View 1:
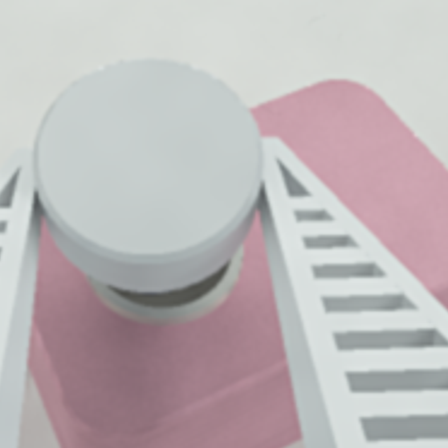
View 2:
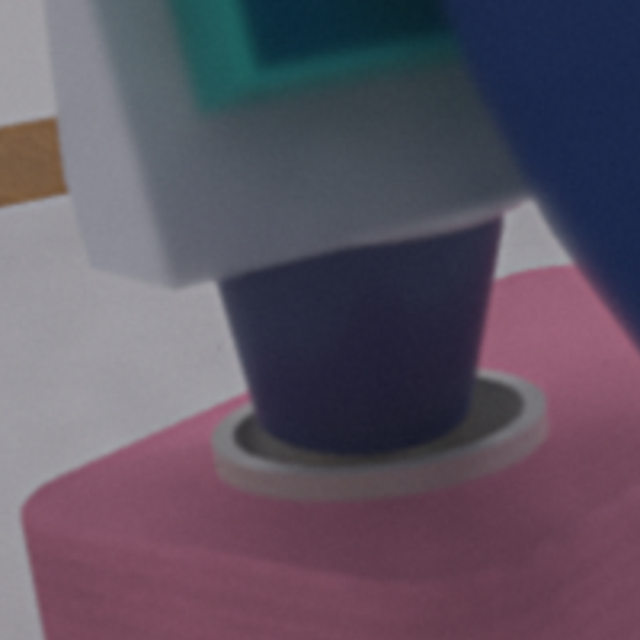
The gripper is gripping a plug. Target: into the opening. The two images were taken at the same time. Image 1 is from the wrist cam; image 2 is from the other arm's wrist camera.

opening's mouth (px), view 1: (161, 243)
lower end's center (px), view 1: (151, 242)
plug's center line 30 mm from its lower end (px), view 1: (148, 165)
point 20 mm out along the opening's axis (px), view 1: (161, 176)
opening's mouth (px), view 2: (379, 417)
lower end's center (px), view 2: (363, 404)
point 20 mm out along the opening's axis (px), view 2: (351, 198)
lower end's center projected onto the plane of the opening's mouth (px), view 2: (365, 424)
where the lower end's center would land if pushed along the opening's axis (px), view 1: (151, 248)

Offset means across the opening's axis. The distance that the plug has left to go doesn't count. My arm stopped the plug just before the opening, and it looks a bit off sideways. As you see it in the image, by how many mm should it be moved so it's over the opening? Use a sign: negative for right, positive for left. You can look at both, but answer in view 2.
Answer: -1.3 mm

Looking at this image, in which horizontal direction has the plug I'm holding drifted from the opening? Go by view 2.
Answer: To the left.

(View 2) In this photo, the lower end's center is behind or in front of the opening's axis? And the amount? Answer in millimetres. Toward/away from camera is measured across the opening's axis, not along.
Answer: in front, 1.8 mm

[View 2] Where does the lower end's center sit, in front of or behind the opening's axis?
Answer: in front

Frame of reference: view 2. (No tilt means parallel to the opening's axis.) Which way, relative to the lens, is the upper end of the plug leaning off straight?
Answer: Toward the lens

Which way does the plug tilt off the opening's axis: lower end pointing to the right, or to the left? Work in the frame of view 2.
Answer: left

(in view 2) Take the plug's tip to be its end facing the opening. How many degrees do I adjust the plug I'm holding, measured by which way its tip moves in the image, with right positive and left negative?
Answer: 4°
